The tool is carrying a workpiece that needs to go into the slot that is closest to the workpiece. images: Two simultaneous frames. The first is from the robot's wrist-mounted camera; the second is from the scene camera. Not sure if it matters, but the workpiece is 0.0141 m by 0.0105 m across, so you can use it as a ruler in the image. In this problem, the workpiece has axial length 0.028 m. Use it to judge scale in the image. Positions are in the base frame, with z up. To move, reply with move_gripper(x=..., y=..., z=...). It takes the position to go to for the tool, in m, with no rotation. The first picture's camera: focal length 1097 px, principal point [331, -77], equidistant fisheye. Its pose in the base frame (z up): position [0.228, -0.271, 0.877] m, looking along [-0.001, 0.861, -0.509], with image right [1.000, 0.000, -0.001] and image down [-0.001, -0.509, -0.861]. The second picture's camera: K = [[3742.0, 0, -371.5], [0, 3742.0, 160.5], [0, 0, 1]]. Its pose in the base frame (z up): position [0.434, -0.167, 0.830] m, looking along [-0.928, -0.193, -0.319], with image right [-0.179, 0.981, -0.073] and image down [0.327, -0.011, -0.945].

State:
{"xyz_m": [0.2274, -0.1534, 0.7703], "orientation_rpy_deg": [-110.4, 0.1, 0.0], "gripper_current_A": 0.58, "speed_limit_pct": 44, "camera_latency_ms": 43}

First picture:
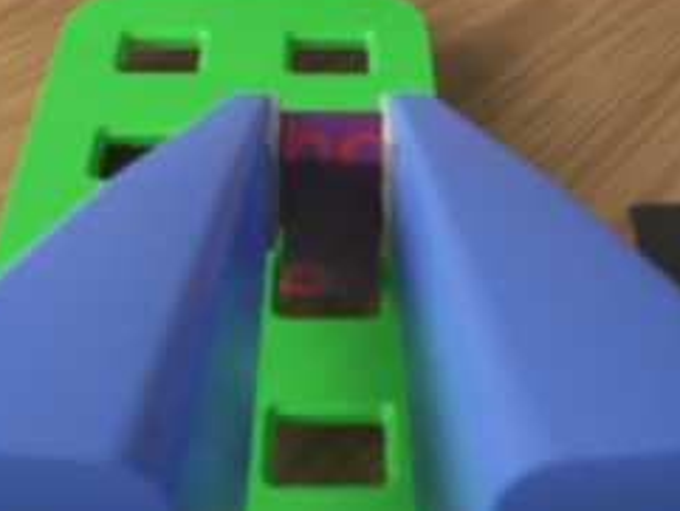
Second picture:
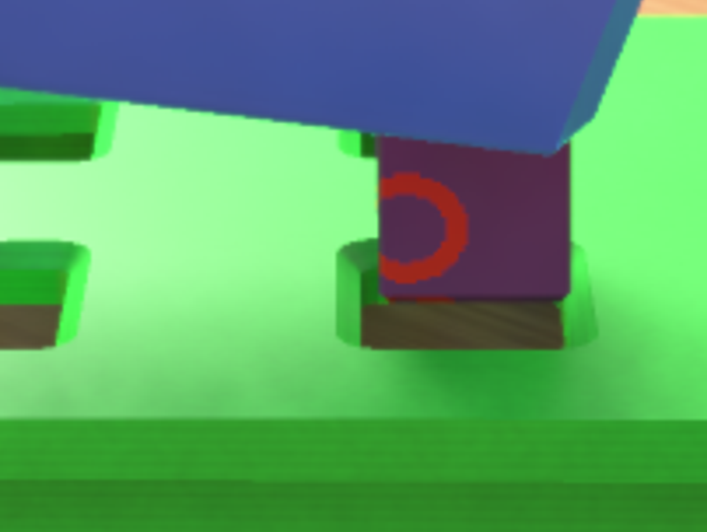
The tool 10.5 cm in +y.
move_gripper(x=0.2274, y=-0.0484, z=0.7703)
